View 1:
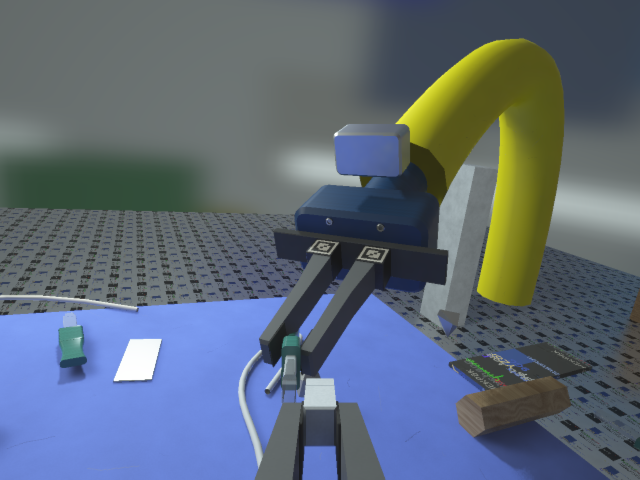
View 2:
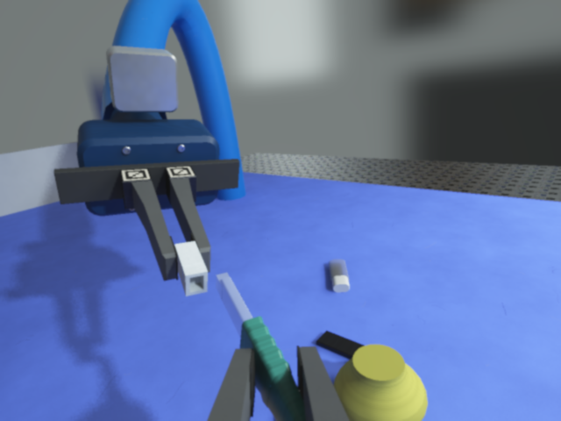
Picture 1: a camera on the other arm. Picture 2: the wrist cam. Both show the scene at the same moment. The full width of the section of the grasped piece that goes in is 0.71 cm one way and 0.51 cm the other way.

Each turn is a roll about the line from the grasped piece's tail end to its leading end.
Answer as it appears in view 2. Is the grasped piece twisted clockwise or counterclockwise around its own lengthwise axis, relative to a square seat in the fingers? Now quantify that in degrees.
clockwise, 8°
